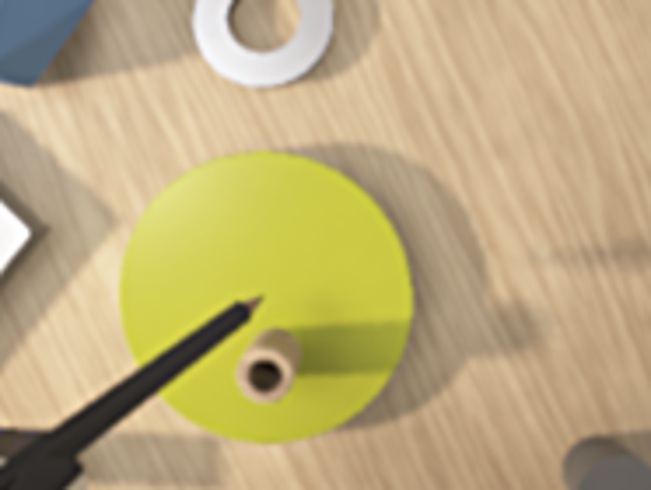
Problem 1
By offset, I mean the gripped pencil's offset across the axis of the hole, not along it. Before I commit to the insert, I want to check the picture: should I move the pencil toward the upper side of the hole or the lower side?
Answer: Move it toward the lower side in the picture.
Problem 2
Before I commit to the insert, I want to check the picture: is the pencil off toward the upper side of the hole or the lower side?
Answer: It's off toward the upper side in the picture.
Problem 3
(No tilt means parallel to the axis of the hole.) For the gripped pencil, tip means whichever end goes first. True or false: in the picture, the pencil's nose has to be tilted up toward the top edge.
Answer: False
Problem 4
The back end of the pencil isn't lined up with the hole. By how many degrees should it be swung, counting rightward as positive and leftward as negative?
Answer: +14°
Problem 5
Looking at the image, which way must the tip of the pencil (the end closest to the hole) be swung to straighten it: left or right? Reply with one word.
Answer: left
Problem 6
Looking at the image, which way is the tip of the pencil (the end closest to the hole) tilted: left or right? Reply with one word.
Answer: right
